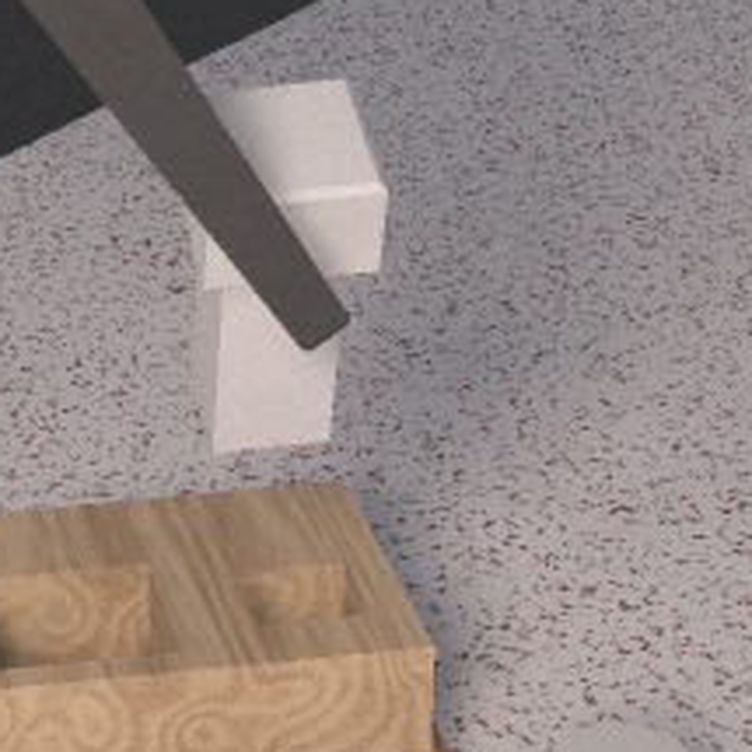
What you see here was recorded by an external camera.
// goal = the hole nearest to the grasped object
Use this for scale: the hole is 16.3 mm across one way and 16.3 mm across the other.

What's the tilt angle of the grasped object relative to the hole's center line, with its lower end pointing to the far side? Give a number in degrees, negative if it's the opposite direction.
20

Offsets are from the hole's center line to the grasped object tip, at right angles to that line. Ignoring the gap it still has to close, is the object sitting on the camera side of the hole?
Yes

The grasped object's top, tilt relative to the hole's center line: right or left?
Right

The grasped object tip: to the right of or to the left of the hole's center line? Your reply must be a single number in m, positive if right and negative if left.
-0.006

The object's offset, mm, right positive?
-6 mm
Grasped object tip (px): (259, 408)
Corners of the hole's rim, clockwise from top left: (235, 572), (344, 562), (371, 613), (258, 624)
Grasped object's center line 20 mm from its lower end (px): (267, 301)
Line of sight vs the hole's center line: 62 deg
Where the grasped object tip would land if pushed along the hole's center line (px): (258, 614)
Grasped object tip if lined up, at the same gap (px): (304, 388)
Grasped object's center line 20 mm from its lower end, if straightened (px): (259, 273)
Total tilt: 20 deg
